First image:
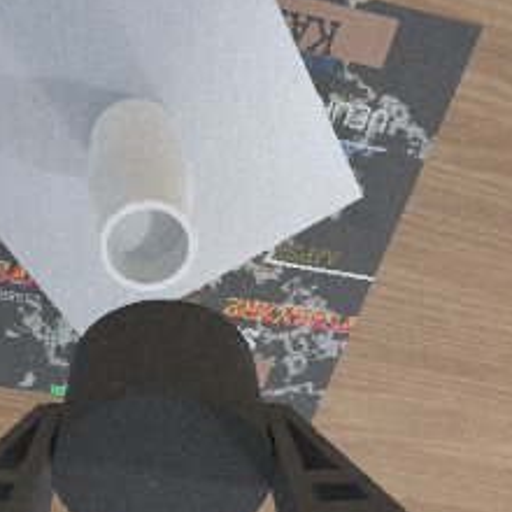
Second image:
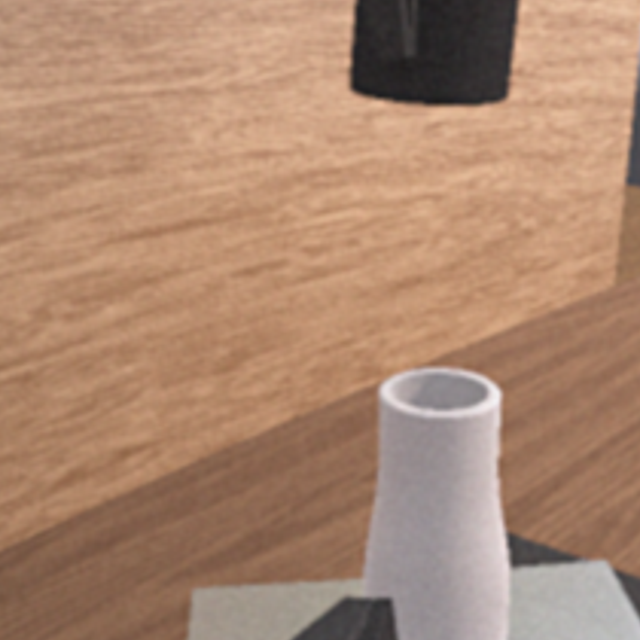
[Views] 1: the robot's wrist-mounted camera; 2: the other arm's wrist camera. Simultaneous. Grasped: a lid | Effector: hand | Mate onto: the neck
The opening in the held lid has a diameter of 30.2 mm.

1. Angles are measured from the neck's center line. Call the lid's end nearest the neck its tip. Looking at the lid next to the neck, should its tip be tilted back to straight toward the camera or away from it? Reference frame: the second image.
Its tip should be tilted back toward the camera.
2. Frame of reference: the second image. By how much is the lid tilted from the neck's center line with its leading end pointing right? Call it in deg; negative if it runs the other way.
-1
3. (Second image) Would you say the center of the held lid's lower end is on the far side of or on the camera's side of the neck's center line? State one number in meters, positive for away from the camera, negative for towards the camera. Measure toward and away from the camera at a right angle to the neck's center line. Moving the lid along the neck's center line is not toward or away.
0.0017
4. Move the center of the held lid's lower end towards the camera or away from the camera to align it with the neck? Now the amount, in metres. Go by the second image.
0.0017 m towards
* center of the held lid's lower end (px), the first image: (162, 375)
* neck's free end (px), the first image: (148, 247)
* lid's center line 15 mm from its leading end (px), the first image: (162, 432)
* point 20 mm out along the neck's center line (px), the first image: (151, 280)
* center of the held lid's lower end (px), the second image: (428, 91)
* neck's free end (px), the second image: (439, 390)
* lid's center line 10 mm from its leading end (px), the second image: (432, 45)
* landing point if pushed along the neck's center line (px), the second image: (416, 387)
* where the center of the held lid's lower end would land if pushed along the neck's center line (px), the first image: (145, 228)
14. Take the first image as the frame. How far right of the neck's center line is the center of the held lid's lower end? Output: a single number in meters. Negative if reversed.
0.0000
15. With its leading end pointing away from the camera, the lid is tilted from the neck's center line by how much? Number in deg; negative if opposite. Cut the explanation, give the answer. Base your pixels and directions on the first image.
-3
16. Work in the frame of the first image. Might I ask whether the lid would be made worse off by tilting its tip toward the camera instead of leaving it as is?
Yes
